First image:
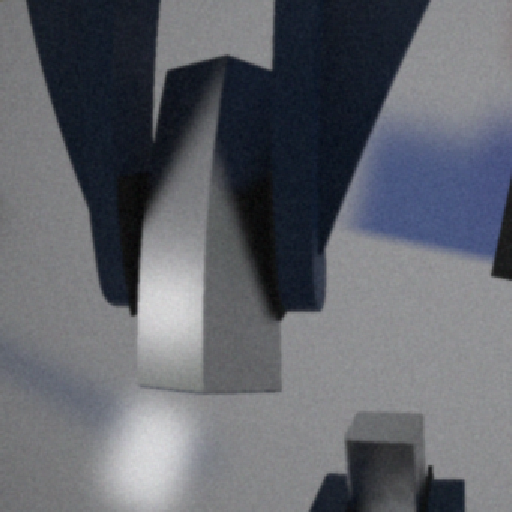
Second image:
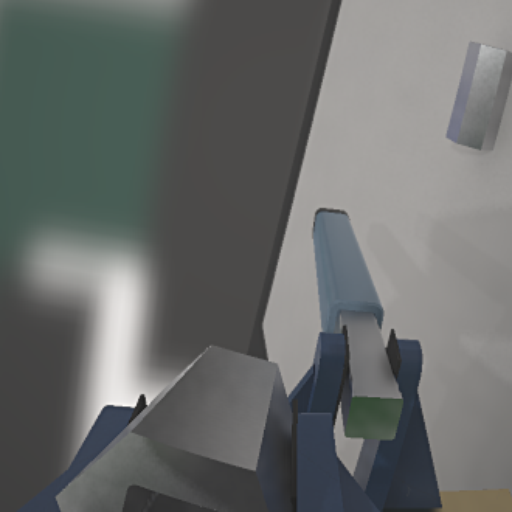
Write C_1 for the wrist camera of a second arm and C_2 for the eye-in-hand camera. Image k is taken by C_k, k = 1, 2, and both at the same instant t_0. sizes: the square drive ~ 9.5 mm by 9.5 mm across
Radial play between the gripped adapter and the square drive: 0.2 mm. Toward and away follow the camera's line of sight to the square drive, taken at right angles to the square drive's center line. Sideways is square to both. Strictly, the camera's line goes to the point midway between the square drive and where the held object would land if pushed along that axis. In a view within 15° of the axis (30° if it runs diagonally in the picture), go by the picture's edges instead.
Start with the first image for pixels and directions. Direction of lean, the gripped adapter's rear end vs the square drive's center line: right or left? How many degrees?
Right, 3°

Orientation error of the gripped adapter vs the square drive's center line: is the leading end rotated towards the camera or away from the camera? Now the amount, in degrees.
Towards, 16°

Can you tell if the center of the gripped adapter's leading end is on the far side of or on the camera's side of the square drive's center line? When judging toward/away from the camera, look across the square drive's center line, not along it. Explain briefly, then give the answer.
The first image: leading end at (213, 387), square drive at (385, 426)
The second image: leading end at (229, 407), square drive at (373, 418)
Let g be the gap along the axis, d the offset away from the first image's camera, and s the offset to the right in the first image
s ≈ -23.5 mm
In the first image it looks 5.6 mm out along the axis: 0.91 g + 0.42 d + 0.08 s = 5.6
In the second image it looks -6.6 mm out along the axis: 0.58 g - 0.82 d - 0.01 s = -6.6
Solving: g = 3.3 mm, d = 10.7 mm
So: Far side

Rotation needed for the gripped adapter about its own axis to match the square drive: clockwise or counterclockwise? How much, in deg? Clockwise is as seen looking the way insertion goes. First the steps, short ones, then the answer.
Across its leading end, its midline runs from (159, 381) to (277, 391)
Matched to the square drive, that would run from (153, 382) to (282, 391)
So it's rolled about 8° clockwise
So: Counterclockwise, 8°
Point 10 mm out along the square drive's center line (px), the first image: (381, 356)
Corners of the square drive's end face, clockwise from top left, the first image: (358, 411), (424, 413), (416, 443), (342, 439)
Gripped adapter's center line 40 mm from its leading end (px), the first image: (226, 125)
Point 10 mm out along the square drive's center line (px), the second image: (380, 451)
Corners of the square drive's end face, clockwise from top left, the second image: (352, 395), (404, 398), (394, 440), (343, 437)
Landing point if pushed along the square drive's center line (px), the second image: (231, 397)
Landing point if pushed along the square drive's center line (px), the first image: (216, 407)

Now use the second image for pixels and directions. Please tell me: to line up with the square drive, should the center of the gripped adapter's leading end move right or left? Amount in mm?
Right, 25.3 mm
